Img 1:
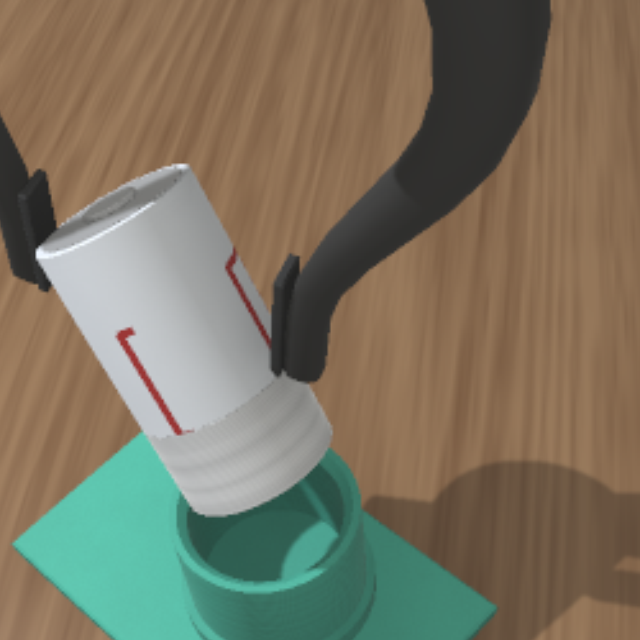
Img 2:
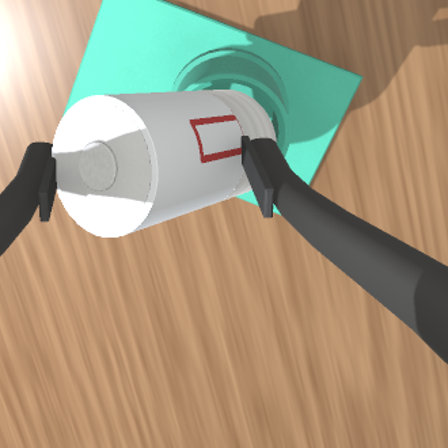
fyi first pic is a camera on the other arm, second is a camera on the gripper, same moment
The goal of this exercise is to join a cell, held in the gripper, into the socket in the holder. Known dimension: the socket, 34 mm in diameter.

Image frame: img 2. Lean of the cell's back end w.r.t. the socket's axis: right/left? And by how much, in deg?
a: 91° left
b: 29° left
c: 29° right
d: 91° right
b
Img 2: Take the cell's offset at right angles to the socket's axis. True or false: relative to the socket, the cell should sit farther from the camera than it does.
True
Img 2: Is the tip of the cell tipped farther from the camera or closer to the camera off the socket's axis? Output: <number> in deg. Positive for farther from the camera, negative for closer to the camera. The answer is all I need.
14
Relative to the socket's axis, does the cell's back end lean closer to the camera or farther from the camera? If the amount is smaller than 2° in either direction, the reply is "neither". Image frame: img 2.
closer
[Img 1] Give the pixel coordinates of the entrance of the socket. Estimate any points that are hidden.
(263, 508)
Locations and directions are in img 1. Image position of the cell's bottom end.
(260, 465)
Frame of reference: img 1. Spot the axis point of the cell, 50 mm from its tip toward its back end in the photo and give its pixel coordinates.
(139, 257)
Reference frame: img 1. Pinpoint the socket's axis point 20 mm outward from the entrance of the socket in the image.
(252, 452)
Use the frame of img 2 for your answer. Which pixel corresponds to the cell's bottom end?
(227, 141)
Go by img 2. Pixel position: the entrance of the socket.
(227, 132)
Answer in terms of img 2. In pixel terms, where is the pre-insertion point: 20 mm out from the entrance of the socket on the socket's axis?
(227, 155)
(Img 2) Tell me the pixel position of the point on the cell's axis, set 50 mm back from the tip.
(129, 160)
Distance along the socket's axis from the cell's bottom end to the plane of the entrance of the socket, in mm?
13.2 mm
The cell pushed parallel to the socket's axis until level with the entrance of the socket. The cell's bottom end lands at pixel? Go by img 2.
(228, 127)
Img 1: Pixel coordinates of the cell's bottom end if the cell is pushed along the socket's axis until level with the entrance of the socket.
(267, 501)
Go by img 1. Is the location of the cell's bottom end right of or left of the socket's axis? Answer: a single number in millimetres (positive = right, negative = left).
1.1
